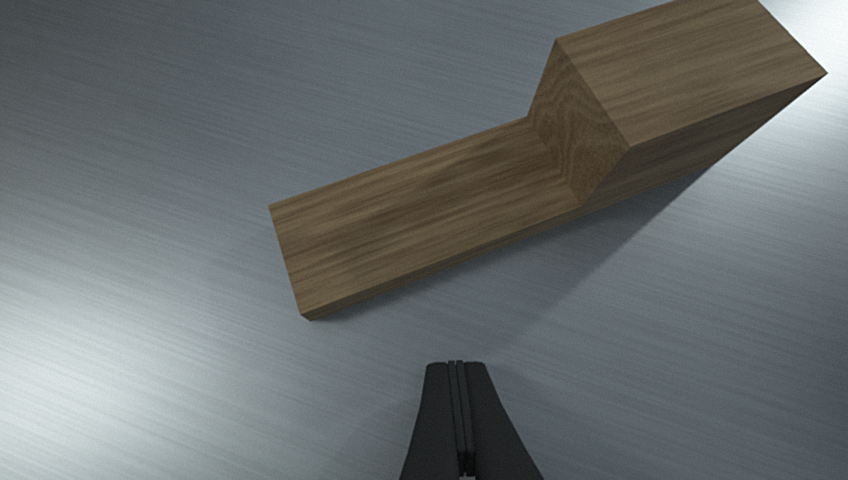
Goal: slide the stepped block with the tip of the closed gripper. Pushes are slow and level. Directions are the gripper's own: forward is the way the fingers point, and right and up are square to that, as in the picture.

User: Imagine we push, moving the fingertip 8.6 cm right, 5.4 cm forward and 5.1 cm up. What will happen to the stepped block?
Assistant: It slides, and turns counterclockwise by about 10° (seen from above).
